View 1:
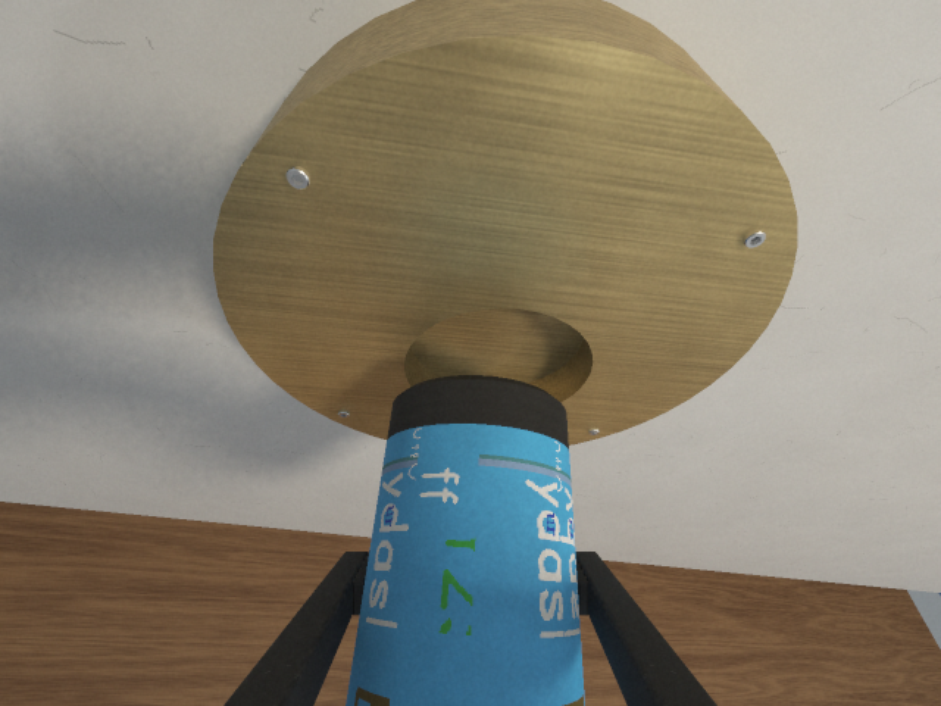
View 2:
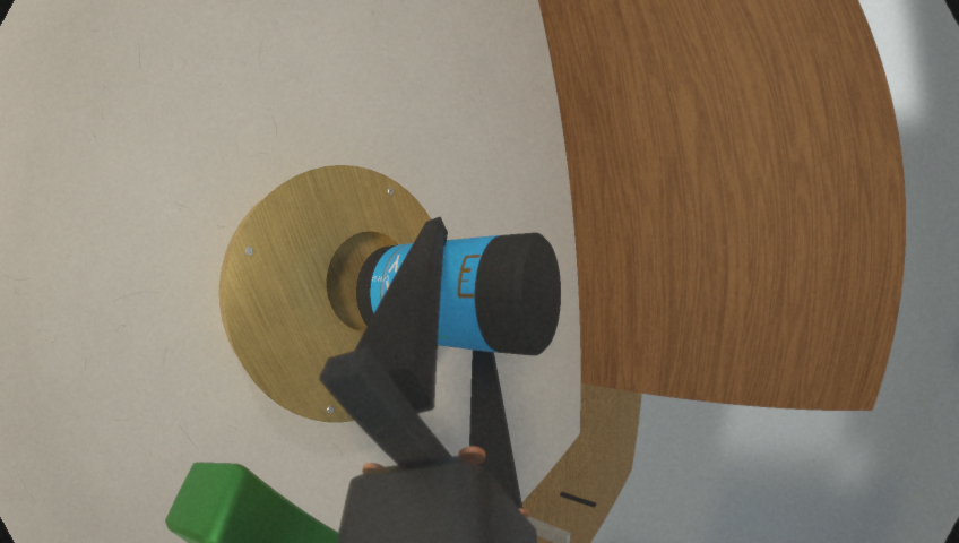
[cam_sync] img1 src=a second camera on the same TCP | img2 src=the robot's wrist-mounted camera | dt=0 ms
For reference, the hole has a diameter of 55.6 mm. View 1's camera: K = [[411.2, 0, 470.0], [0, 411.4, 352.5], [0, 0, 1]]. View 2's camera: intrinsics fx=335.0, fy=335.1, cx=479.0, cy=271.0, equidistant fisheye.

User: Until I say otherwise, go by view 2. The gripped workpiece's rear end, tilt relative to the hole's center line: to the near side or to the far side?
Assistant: Far side
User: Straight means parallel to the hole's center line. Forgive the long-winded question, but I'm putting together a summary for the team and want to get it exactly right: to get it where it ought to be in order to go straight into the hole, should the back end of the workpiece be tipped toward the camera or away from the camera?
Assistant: Toward
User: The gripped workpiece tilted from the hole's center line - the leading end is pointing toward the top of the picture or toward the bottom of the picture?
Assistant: Down
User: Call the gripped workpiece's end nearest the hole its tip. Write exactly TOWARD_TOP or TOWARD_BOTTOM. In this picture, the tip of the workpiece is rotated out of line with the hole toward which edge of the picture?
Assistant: TOWARD_BOTTOM
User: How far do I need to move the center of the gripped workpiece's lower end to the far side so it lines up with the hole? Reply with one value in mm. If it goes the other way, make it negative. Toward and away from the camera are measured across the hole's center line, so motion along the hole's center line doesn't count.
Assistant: -3.8
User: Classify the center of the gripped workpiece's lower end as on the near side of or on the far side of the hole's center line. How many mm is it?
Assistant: Far side, 3.8 mm
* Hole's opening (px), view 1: (497, 373)
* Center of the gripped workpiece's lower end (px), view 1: (479, 409)
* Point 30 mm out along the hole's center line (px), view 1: (502, 469)
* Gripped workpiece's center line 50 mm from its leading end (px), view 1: (469, 619)
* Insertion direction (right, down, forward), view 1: [0.00, -0.79, 0.61]
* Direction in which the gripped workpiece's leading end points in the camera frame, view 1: [0.05, -0.88, 0.48]
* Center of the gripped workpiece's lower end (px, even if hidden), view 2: (389, 292)
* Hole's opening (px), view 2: (372, 282)
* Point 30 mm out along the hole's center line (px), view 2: (404, 284)
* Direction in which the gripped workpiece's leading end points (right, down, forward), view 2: [-0.86, 0.02, 0.52]
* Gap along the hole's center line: 12.2 mm
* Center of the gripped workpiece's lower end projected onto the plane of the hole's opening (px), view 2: (377, 290)
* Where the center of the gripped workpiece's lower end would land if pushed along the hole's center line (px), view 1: (478, 373)
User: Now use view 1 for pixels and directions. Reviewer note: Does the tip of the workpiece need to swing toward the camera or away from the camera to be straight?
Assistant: The tip needs to swing 9° away from the camera.
